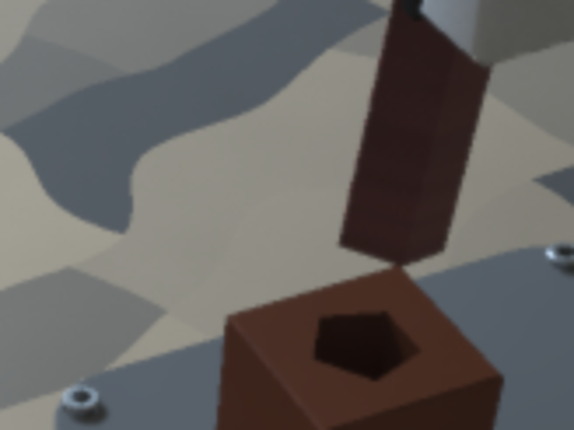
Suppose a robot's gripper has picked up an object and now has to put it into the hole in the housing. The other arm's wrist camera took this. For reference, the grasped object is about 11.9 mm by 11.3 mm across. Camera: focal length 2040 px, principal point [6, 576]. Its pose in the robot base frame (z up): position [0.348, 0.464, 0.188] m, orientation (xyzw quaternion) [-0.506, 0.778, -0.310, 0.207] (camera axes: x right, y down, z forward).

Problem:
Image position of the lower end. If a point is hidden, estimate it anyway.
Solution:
[386, 241]
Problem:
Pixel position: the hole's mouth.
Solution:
[363, 343]
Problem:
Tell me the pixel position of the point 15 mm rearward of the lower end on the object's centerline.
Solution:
[418, 110]
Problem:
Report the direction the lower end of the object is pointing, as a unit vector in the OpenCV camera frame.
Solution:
[-0.11, 0.81, 0.57]
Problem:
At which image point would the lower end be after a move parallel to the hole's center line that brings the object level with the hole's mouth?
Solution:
[371, 337]
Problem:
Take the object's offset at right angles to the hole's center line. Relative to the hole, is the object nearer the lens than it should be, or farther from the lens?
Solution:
Farther
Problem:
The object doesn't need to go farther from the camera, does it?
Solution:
No, it doesn't.
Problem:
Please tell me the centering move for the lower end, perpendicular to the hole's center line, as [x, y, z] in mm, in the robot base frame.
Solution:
[-0.5, 1.4, 0.0]
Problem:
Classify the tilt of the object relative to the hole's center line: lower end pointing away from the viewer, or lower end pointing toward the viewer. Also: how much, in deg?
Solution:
Toward, 12.3°
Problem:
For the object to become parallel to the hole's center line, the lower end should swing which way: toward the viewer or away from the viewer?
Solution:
Away
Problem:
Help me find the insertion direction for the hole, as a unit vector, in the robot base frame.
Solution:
[0.00, 0.00, -1.00]
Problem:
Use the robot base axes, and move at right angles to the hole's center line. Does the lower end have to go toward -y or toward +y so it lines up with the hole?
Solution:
+y
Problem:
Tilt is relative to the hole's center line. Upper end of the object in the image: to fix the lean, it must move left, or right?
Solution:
left
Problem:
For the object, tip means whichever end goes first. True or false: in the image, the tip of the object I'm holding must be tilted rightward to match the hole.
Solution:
True
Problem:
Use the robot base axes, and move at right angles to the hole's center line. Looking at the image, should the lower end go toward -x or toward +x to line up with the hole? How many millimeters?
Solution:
-x, 0.5 mm
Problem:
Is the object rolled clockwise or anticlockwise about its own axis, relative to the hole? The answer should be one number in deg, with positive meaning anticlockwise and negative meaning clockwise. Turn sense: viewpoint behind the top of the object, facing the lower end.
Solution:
0.0
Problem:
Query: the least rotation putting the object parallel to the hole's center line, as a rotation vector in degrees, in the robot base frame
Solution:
[-11, -7, 0]
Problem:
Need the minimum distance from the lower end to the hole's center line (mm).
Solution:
1.5 mm
